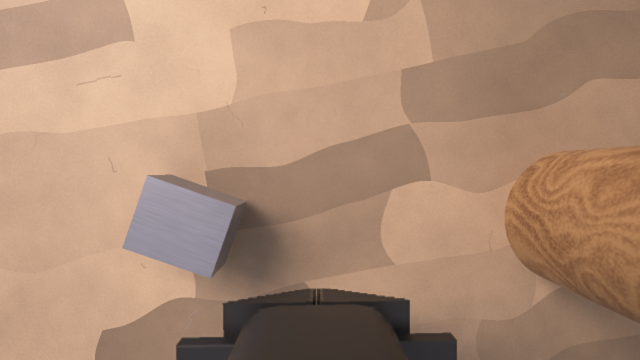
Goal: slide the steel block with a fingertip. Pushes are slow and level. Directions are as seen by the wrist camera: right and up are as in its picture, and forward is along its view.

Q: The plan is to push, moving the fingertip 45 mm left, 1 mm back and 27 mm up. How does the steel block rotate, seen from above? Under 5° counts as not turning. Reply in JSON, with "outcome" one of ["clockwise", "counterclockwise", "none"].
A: {"outcome": "none"}
